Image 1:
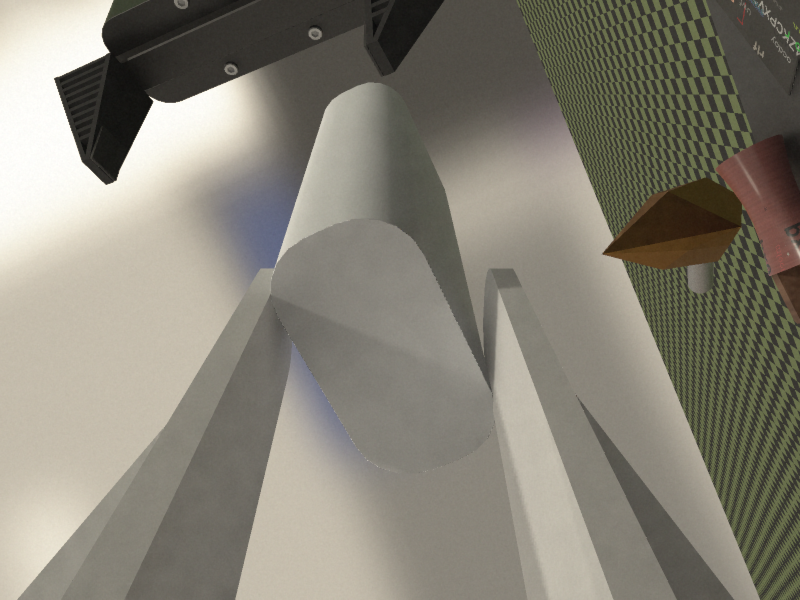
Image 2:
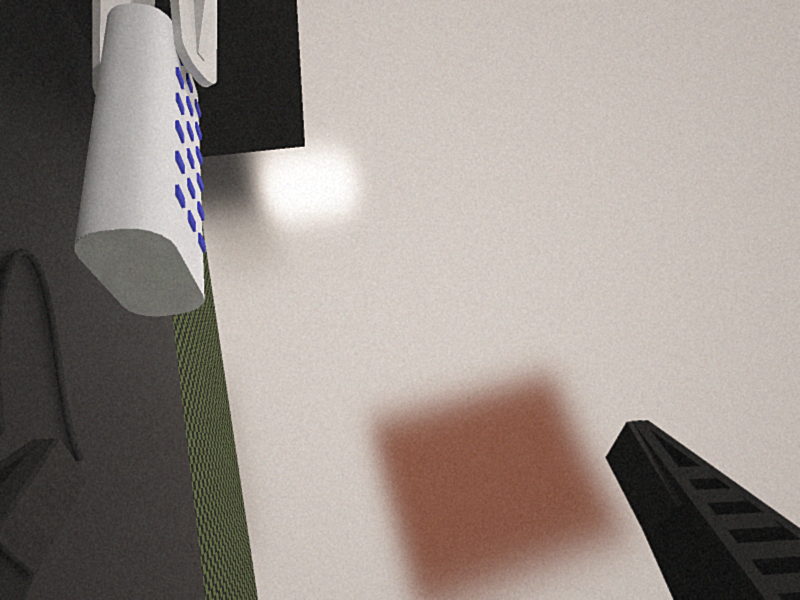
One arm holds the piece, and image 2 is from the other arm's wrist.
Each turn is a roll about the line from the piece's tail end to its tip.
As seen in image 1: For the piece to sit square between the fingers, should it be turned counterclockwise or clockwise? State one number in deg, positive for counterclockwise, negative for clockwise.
-25
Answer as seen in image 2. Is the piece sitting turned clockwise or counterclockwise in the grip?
clockwise
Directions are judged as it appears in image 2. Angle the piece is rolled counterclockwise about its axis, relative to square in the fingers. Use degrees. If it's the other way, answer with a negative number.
-25
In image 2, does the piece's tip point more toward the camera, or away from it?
toward
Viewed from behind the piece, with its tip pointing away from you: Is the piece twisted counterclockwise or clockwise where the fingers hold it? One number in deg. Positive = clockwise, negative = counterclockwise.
-25
